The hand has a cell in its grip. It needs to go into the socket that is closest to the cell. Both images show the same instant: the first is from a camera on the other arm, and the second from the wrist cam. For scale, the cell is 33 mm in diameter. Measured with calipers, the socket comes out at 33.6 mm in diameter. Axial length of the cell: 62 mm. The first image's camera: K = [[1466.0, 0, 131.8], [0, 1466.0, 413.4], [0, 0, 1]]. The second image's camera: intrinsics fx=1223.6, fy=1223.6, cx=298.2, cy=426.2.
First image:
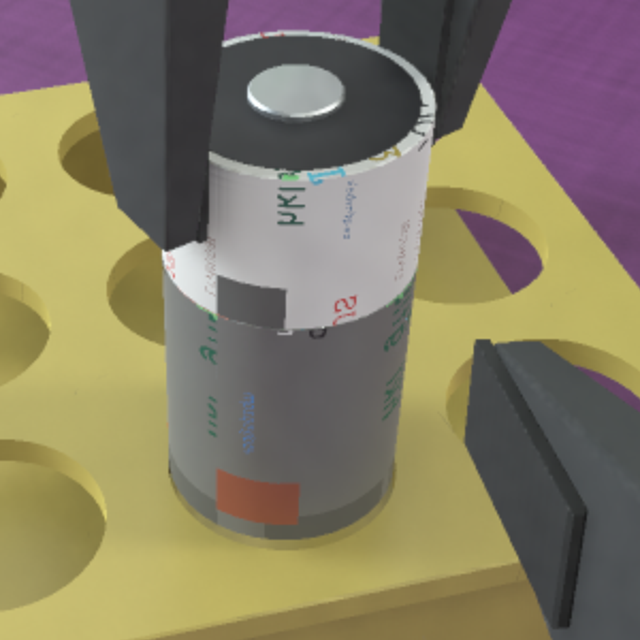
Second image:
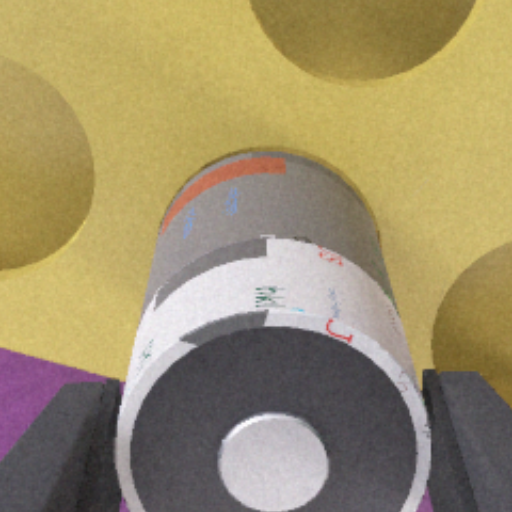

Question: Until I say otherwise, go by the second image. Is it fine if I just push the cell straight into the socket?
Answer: Yes. It's lined up and straight, so push it straight in.
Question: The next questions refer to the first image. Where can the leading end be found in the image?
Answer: (280, 458)
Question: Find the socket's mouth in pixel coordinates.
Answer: (281, 464)
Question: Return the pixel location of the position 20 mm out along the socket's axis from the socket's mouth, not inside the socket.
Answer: (286, 364)
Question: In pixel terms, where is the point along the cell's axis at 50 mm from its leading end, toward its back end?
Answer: (292, 175)
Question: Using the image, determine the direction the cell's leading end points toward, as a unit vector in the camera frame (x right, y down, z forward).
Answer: [0.04, 0.72, 0.69]
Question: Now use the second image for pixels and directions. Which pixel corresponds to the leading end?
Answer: (267, 261)
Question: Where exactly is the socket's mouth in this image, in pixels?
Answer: (269, 258)
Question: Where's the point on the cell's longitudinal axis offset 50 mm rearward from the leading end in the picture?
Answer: (272, 412)
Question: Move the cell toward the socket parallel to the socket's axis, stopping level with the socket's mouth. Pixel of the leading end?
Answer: (267, 258)
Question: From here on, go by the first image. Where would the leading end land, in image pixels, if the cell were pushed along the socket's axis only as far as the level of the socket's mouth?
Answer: (280, 465)
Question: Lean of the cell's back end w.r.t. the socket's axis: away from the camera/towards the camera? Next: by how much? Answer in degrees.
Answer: away, 0.1°
